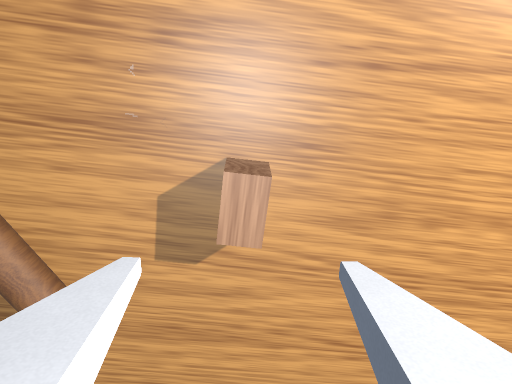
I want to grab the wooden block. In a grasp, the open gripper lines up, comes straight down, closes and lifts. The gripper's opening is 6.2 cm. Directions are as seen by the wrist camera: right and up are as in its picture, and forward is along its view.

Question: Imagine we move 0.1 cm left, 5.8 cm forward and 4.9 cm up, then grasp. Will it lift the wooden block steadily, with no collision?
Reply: No.

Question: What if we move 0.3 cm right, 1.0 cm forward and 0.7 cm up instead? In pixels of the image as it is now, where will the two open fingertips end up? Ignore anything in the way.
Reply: (158, 238) and (341, 242)

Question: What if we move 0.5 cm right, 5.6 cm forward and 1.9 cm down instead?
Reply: (190, 281) and (323, 284)

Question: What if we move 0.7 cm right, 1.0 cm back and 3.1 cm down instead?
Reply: (153, 381) and (371, 383)

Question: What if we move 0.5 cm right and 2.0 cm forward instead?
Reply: (172, 253) and (341, 256)

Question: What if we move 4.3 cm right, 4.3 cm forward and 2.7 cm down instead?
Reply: (273, 308) and (416, 310)

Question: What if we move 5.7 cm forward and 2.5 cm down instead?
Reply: (179, 295) and (312, 297)
